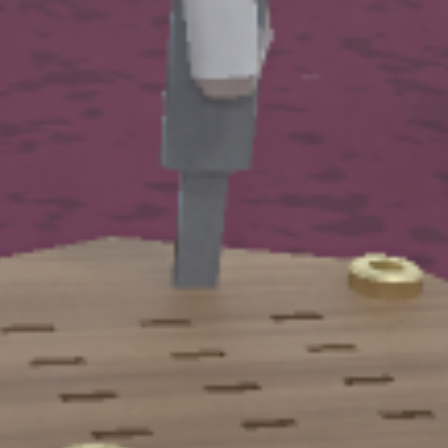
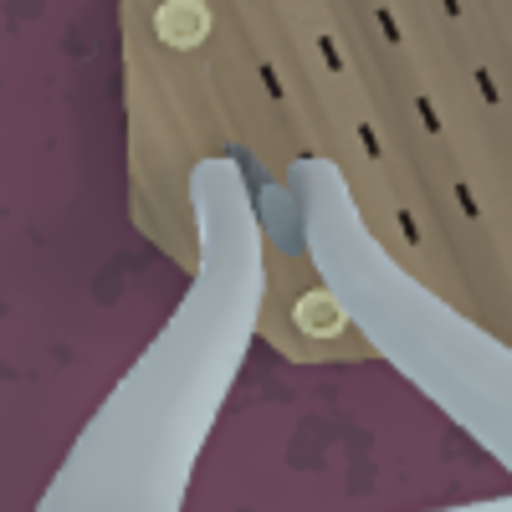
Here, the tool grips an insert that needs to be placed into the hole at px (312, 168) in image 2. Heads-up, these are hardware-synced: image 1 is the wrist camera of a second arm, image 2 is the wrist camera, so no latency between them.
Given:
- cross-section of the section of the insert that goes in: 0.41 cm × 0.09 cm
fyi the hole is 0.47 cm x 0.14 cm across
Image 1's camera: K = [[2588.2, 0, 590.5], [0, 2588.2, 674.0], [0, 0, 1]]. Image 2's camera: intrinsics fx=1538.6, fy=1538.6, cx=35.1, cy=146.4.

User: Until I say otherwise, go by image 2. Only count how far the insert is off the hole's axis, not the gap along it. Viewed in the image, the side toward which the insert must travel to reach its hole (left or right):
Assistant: Right
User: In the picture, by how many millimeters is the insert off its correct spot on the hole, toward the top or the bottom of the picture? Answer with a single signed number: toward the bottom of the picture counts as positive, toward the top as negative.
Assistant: -2 mm
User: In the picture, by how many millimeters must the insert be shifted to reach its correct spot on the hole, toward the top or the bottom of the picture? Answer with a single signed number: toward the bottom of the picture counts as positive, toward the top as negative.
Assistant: +2 mm
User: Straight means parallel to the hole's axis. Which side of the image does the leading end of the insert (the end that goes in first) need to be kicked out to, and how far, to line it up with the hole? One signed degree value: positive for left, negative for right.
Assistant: -2°
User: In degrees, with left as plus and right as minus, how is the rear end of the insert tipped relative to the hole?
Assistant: -2°
